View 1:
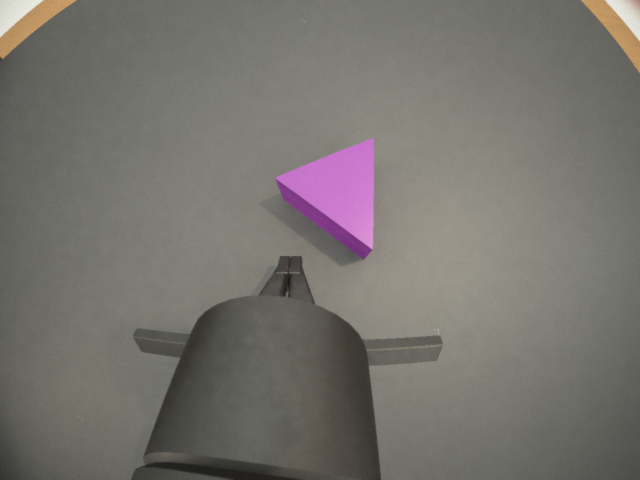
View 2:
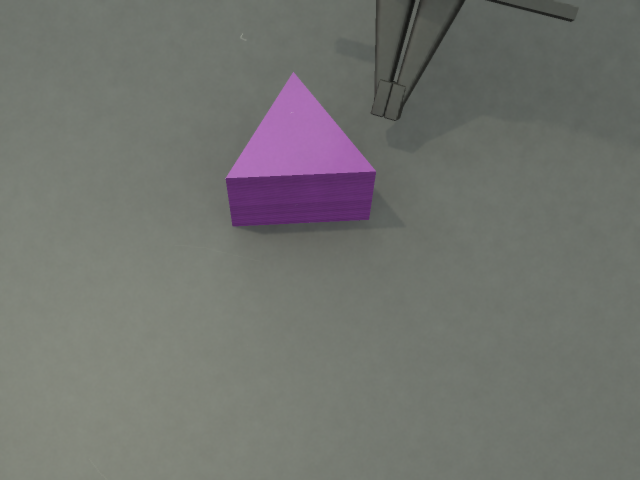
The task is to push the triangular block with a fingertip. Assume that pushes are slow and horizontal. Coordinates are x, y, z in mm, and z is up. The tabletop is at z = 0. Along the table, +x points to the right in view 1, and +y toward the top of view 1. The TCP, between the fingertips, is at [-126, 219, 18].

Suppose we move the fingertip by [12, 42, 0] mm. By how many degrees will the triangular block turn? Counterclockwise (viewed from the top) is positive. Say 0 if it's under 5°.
-24

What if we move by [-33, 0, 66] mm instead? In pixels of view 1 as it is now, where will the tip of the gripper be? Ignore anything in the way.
[187, 242]

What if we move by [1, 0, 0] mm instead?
[293, 265]

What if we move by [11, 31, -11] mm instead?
[311, 218]

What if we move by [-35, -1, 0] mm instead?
[233, 266]

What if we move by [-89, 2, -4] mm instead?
[158, 260]
